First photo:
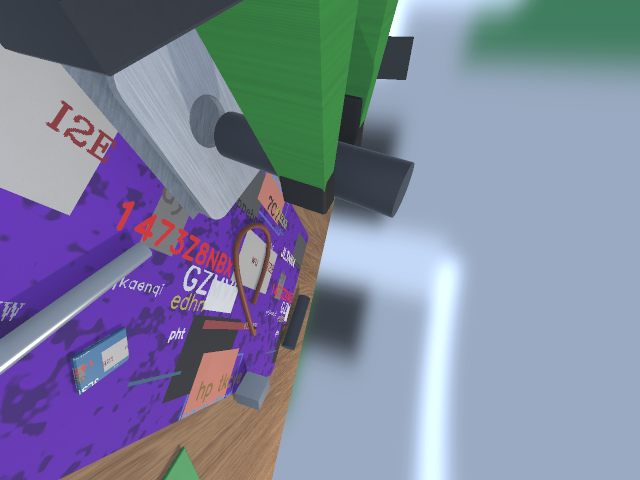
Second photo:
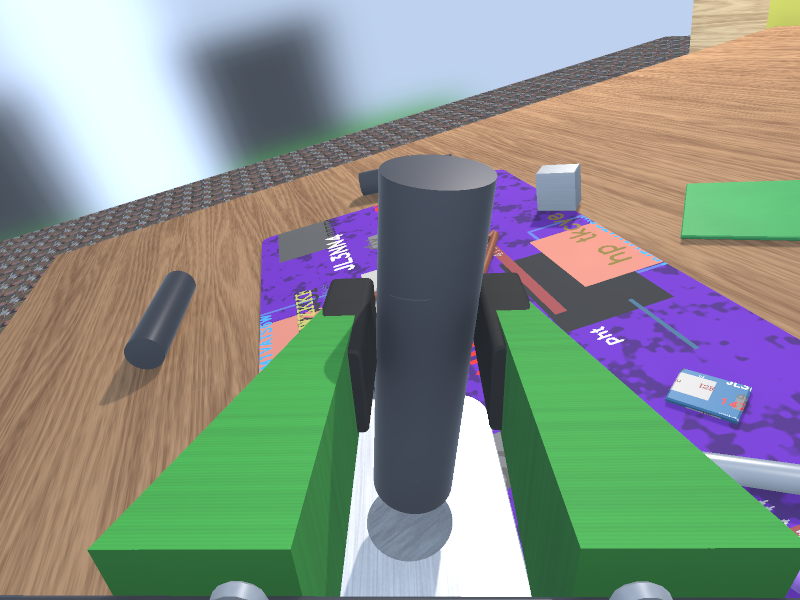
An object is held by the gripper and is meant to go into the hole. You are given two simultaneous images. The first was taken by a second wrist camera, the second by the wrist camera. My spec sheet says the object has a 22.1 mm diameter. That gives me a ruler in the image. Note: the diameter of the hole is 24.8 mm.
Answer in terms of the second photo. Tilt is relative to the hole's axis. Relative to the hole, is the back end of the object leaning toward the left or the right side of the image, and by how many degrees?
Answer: Toward the right side, 5 degrees
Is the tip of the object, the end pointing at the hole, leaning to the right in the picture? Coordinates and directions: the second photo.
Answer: No
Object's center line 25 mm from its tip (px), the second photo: (418, 414)
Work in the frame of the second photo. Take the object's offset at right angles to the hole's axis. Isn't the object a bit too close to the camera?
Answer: No
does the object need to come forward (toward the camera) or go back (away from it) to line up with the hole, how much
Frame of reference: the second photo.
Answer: forward, 3.6 mm
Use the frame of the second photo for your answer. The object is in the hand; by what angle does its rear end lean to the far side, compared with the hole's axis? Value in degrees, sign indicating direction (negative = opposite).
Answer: -1
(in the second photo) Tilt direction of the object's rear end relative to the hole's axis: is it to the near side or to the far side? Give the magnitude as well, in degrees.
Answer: Near side, 1°
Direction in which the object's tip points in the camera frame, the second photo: [-0.03, 0.85, 0.53]
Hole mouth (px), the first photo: (209, 122)
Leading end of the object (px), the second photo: (412, 478)
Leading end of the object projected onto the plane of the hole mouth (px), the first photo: (210, 130)
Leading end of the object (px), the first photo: (231, 135)
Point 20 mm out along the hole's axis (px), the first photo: (242, 129)
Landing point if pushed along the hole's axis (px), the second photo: (414, 508)
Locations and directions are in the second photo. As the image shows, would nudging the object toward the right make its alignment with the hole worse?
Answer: Yes
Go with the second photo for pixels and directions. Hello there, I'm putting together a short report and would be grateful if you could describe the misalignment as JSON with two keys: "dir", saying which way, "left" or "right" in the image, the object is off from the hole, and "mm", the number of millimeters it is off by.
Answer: {"dir": "right", "mm": 1.7}
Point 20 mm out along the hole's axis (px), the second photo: (406, 473)
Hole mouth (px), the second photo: (409, 519)
